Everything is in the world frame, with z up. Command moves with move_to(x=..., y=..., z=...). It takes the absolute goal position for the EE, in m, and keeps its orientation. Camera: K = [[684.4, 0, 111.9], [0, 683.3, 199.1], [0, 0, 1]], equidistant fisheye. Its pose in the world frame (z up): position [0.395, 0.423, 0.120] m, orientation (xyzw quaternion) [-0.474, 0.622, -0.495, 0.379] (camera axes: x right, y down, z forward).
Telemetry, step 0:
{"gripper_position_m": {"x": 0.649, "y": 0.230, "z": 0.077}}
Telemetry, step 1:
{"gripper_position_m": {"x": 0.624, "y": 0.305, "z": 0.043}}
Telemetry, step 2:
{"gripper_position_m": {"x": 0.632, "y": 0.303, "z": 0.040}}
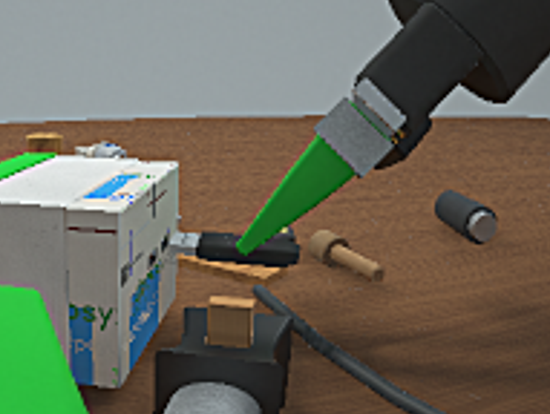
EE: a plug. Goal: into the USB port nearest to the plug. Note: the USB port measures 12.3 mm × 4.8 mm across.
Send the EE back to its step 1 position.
move_to(x=0.624, y=0.305, z=0.043)

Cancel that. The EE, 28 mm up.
move_to(x=0.632, y=0.303, z=0.068)
